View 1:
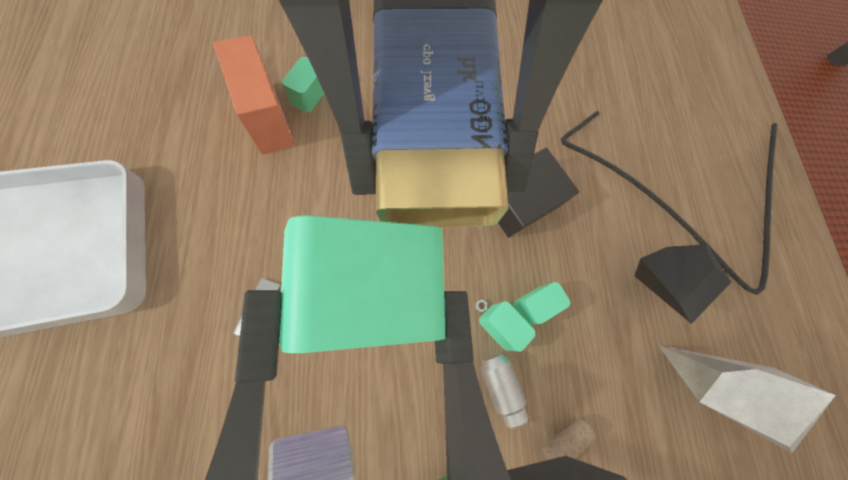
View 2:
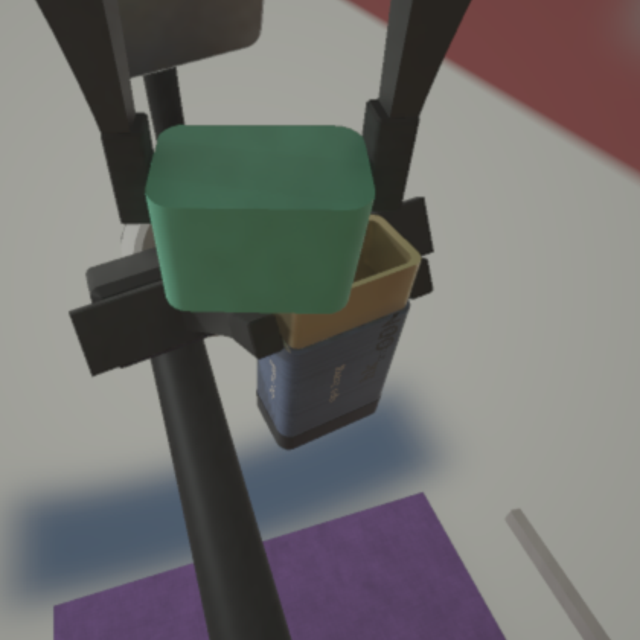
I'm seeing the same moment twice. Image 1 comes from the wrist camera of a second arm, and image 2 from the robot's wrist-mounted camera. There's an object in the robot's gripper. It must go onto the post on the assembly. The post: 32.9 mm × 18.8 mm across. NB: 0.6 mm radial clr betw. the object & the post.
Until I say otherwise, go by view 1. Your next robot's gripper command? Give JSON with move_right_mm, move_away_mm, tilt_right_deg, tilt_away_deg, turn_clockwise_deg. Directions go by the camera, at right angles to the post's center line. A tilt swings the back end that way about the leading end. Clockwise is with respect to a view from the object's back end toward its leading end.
{"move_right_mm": 20.1, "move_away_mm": 0.2, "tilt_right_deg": 0, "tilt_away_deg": -4, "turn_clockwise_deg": -26}
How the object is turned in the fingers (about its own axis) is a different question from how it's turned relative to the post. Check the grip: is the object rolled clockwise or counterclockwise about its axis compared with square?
Clockwise
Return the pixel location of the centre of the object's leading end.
(364, 230)
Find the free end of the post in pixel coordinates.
(441, 218)
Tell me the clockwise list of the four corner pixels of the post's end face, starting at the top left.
(374, 208), (510, 205), (495, 225), (383, 228)
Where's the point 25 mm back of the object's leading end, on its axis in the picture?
(363, 328)
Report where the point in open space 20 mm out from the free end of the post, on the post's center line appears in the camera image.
(443, 293)
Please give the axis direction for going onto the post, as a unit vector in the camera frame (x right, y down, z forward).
[-0.03, -0.97, 0.22]
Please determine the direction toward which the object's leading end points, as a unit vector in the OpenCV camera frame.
[-0.02, -0.99, 0.16]
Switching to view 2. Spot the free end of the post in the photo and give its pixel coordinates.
(339, 256)
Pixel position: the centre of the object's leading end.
(257, 269)
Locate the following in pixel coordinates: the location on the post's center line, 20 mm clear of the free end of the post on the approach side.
(351, 183)
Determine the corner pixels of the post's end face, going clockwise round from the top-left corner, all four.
(256, 252), (377, 212), (426, 260), (295, 308)
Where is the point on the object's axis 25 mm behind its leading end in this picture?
(259, 175)
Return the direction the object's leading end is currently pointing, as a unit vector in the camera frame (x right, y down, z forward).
[0.02, 0.63, 0.77]
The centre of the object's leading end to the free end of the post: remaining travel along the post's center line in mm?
3.2 mm
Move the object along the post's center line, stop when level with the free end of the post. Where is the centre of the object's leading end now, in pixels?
(257, 280)
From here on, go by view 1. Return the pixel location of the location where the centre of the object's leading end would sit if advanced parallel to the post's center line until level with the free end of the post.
(365, 218)
